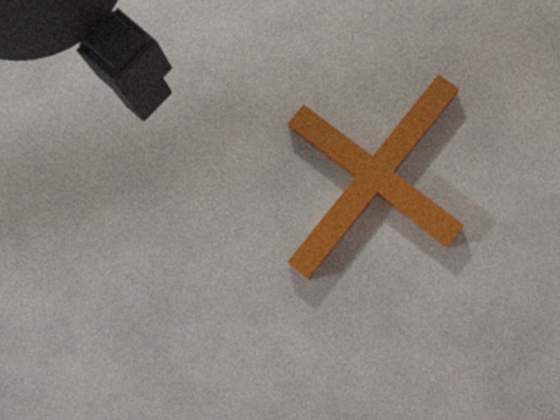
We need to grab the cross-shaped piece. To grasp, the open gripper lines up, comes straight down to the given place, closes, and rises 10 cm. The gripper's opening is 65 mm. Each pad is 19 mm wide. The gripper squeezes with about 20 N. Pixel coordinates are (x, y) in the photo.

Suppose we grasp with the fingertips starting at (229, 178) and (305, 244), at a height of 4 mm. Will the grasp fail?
Yes.
